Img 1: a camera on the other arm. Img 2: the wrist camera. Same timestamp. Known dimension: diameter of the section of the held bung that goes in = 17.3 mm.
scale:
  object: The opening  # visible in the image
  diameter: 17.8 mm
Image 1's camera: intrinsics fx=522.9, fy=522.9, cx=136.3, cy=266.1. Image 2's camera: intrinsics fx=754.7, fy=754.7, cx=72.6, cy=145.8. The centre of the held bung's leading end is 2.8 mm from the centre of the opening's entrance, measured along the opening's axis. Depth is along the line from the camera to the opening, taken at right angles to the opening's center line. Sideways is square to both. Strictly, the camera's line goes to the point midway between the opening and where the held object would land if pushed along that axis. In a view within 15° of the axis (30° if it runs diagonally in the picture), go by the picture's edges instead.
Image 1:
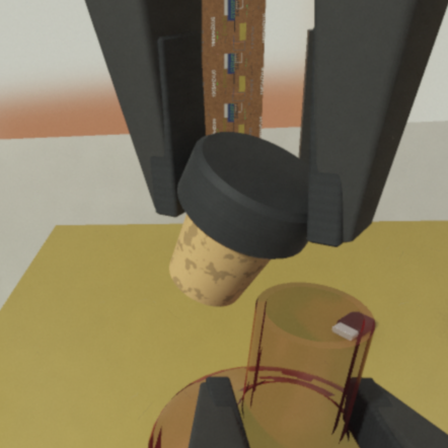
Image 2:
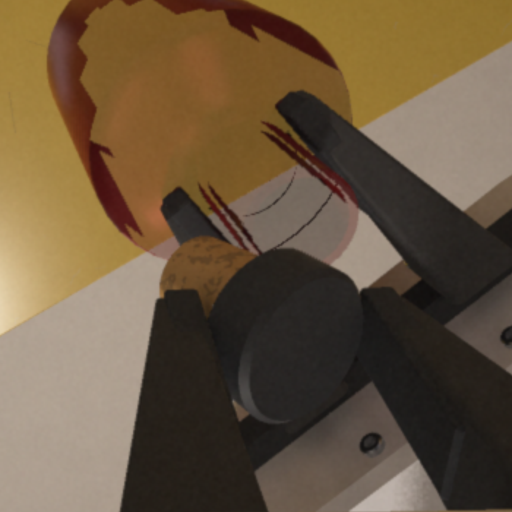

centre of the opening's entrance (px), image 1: [313, 312]
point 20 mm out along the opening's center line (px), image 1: [334, 212]
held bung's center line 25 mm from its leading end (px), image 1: [264, 172]
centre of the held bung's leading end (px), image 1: [205, 277]
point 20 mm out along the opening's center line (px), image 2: [359, 283]
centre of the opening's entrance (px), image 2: [301, 224]
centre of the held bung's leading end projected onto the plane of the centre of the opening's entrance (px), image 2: [189, 268]
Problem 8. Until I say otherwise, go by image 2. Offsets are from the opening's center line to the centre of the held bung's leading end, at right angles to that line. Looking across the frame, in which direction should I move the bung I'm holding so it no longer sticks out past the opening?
To the right.
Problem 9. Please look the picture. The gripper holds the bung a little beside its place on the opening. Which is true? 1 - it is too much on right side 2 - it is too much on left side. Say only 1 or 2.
2
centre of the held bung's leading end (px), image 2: [194, 277]
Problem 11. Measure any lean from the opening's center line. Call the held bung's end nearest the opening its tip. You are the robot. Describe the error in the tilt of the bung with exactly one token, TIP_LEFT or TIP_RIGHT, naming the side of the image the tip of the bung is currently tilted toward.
TIP_LEFT
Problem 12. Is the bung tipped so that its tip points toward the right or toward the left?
Its tip points toward the left.
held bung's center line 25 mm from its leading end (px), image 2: [305, 348]
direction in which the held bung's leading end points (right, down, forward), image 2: [-0.50, -0.26, 0.83]
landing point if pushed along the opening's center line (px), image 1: [204, 290]
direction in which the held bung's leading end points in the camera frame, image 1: [-0.30, 0.70, 0.64]
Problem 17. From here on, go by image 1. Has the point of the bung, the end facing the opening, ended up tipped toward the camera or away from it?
Away from it
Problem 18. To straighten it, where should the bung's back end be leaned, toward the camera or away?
It should be leaned away from the camera.
